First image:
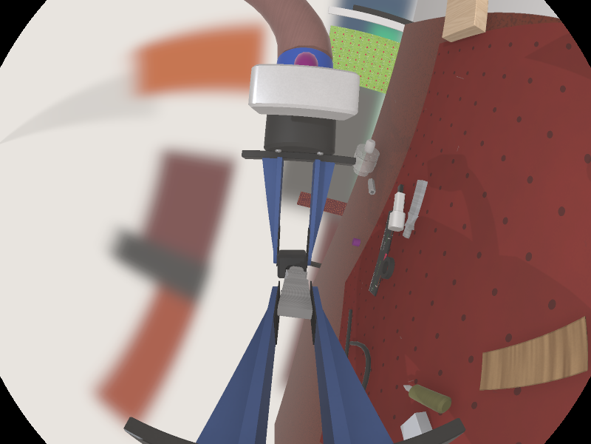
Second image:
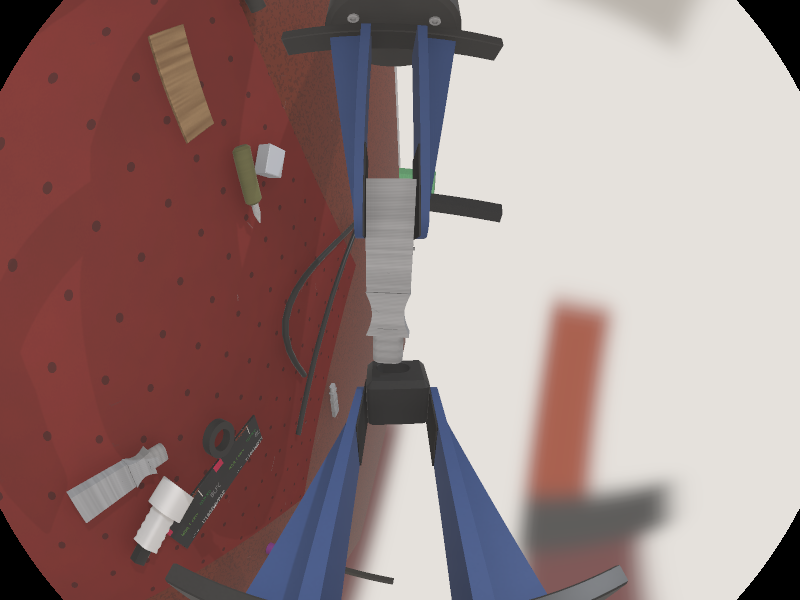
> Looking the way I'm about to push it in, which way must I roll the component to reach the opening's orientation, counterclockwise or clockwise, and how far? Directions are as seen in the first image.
Counterclockwise, 7°.

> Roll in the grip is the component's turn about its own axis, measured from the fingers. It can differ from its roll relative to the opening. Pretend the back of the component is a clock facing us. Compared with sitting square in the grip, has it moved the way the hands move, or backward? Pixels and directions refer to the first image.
It has moved the way the hands move, 7°.

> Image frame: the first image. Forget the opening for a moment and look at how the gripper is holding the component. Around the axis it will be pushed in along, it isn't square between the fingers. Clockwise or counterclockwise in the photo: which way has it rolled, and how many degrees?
clockwise, 7 degrees

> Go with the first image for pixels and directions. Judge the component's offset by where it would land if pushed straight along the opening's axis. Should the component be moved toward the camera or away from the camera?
away from the camera

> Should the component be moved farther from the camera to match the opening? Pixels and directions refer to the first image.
Yes

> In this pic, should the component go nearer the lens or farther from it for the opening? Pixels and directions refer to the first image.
Farther

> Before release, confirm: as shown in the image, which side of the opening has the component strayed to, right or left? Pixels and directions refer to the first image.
Right

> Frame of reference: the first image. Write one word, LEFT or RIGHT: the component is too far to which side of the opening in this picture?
RIGHT

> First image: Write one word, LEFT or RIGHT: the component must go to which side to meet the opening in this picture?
LEFT
